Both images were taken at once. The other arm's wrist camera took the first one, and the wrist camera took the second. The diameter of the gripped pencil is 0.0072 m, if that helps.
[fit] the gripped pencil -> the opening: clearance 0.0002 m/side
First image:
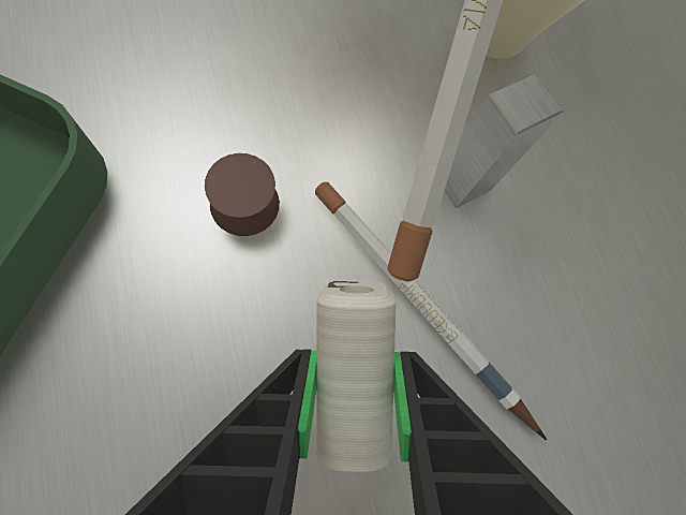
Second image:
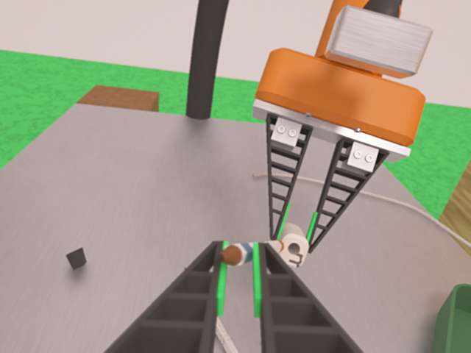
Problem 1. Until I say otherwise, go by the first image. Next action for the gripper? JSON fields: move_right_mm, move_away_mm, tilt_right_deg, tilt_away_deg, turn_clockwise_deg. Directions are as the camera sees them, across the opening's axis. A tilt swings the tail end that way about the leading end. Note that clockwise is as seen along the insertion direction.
{"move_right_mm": -9.8, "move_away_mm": -1.4, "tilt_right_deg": -14, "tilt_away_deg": 8, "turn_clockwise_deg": 0}
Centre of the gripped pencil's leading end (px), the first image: (401, 276)
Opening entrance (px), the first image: (356, 289)
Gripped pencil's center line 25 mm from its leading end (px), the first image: (434, 166)
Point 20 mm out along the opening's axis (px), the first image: (358, 198)
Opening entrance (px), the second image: (294, 248)
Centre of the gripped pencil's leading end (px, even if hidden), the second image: (278, 246)
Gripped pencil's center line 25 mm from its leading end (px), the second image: (272, 247)
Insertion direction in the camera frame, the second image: [0.08, -0.05, 1.00]
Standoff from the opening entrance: 2.9 mm
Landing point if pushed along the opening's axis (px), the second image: (278, 244)
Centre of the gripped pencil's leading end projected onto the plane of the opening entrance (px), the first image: (401, 289)
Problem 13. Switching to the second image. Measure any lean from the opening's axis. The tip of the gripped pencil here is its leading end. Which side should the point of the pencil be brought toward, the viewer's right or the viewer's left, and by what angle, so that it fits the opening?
The viewer's left, 10°
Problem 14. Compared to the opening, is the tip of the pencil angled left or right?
Right.
